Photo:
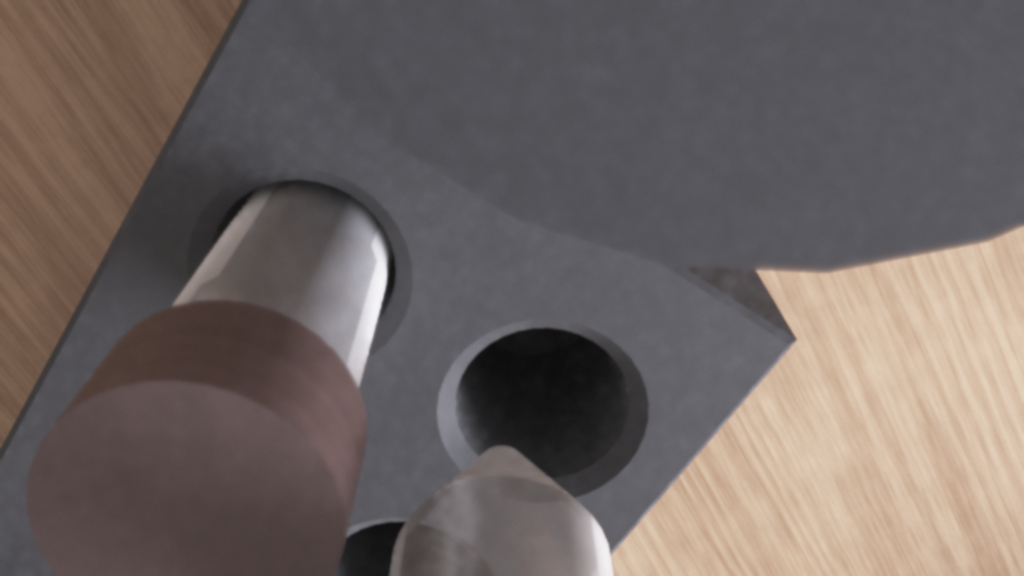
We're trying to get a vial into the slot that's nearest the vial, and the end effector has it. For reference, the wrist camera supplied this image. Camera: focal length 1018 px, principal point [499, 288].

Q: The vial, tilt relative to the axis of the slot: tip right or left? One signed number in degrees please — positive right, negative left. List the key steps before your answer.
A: Tip at [501, 466]
10 mm back along its center line: [501, 524]
If it were straight, that would be at [501, 528]
The difference has a component of 0.1 px left
At about 11.12 px/mm, that's 0.1 / 11.12 = 0.0 mm
Its rear end leans asin(0.0 / 10) = 0° that way
So: 0

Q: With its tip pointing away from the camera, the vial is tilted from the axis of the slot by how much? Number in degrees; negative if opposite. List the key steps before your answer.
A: Tip at [501, 466]
10 mm back along its center line: [501, 524]
If it were straight, that would be at [501, 528]
The difference has a component of 3.4 px closer to the camera
At about 9.15 px/mm, that's 3.4 / 9.15 = 0.4 mm
Its rear end leans asin(0.4 / 10) = 2° that way, so its tip points farther from the camera
So: +2

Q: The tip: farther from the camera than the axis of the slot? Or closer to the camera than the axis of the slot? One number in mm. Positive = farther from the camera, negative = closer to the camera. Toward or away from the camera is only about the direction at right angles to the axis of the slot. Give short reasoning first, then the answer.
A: Tip at [501, 466], slot at [542, 414]
Gap along the axis ≈ 16.6 mm
Pushed straight in, it lands at [501, 384]
Its miss has a component of 32.2 px closer to the camera
Scale that way ≈ 7.6 px/mm
Offset = 32.2 / 7.6 = 4.2 mm
So: -4.2
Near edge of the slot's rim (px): [540, 335]
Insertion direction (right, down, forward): [0.00, -0.40, 0.92]
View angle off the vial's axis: 31°
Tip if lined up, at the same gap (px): [549, 500]
